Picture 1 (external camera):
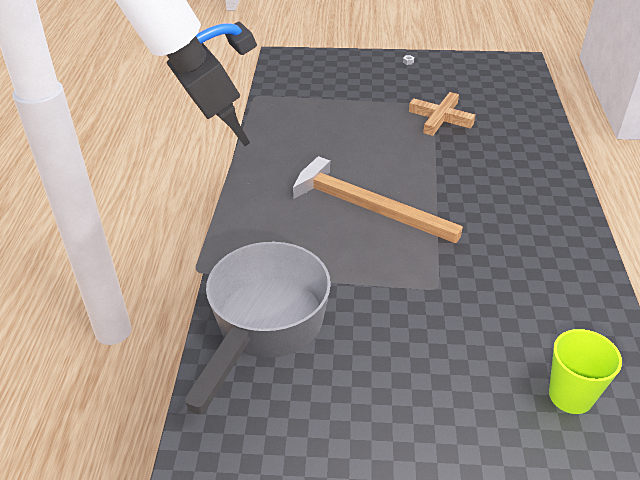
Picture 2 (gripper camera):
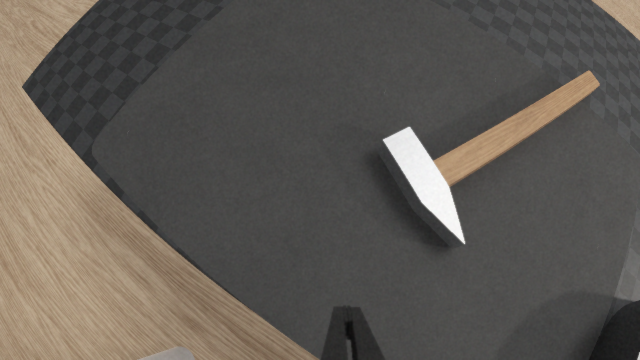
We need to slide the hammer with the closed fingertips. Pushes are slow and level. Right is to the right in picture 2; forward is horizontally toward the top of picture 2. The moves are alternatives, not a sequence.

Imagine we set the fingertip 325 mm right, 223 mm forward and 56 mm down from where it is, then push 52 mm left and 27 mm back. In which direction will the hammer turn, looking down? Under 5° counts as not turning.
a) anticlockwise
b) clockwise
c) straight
c

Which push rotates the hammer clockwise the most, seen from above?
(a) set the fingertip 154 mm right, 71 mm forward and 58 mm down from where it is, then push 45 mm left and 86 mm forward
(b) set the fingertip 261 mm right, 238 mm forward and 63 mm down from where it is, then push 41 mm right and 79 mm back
(b)

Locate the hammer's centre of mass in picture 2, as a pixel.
[442, 169]

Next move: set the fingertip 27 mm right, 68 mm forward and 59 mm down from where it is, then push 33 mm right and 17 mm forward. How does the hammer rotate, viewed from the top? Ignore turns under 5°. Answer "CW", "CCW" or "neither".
neither

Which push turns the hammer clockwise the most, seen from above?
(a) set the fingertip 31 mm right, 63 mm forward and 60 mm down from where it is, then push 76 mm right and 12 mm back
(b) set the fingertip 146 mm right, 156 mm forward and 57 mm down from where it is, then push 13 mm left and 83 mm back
(b)

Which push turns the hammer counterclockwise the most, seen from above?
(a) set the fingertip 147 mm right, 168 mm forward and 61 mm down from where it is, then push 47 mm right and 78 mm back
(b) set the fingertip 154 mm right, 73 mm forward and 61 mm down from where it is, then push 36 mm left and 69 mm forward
(b)

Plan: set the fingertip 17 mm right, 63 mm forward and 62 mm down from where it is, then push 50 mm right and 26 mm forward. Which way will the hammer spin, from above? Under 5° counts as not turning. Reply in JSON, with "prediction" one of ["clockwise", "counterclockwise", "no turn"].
{"prediction": "no turn"}

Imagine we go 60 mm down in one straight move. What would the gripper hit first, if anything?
Nothing

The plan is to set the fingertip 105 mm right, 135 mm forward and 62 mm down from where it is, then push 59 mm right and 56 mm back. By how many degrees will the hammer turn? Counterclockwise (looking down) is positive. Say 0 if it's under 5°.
-40
